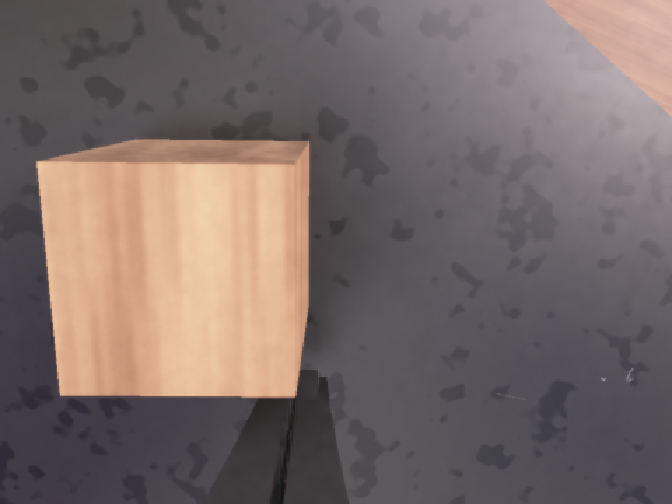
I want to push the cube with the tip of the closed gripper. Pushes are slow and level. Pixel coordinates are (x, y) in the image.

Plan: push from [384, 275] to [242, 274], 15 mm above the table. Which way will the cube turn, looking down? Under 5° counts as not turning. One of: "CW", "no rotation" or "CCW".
CW

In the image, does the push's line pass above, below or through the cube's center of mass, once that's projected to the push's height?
Below it
